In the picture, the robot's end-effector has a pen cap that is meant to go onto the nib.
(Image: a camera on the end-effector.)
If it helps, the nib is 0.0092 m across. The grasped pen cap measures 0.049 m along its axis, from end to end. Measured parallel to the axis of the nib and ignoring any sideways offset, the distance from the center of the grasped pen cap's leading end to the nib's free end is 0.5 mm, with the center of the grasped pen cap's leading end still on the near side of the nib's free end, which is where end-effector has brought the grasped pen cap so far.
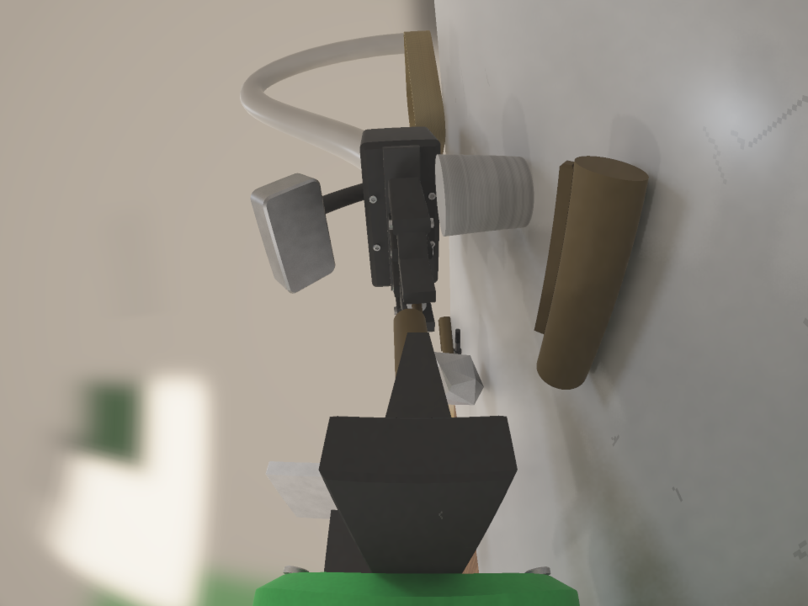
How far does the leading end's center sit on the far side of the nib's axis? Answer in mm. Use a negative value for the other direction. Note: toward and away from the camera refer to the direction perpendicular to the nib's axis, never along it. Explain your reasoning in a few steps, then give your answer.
Leading end at (409, 321), nib at (419, 320)
Gap along the axis ≈ 0.5 mm
Pushed straight on, it lands at (409, 320)
Its miss has a component of 1.3 px closer to the camera
Scale that way ≈ 1.84 px/mm
Offset = 1.3 / 1.84 = 0.7 mm
So: -0.7

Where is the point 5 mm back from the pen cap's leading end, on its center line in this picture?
(410, 328)

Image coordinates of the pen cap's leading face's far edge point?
(411, 333)

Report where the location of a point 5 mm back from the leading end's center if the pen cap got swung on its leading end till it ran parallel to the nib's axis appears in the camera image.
(410, 329)
